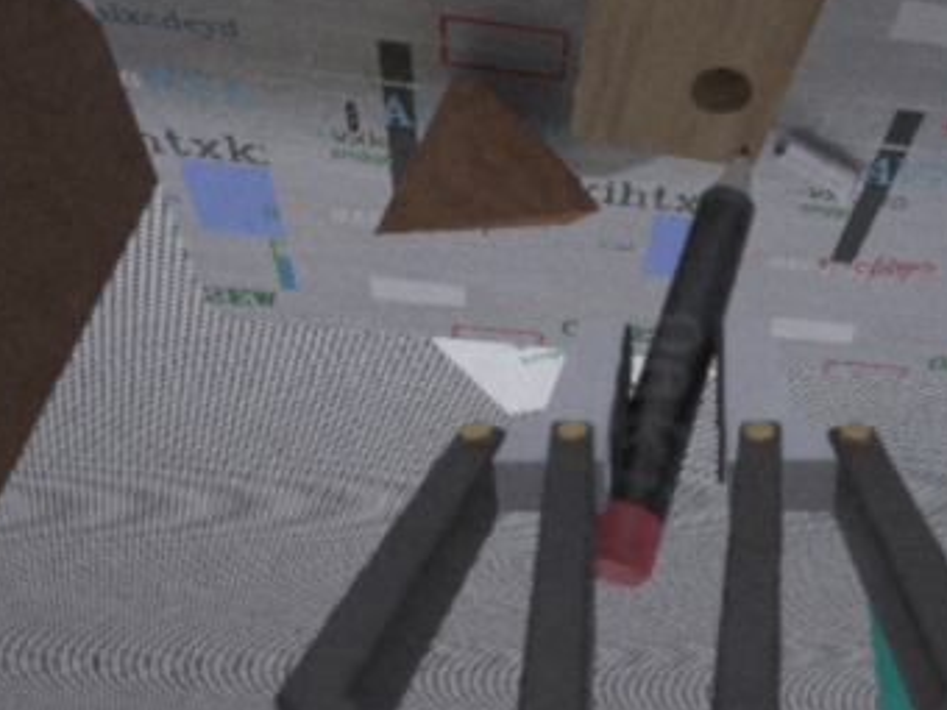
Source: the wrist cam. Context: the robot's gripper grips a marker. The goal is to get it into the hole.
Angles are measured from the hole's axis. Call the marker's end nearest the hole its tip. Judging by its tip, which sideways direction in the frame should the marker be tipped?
Left

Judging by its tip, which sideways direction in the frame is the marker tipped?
Right

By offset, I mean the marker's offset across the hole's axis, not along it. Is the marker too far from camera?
Yes

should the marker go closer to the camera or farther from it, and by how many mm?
closer to the camera, 3 mm

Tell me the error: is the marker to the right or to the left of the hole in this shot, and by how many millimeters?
To the right, 5 millimeters
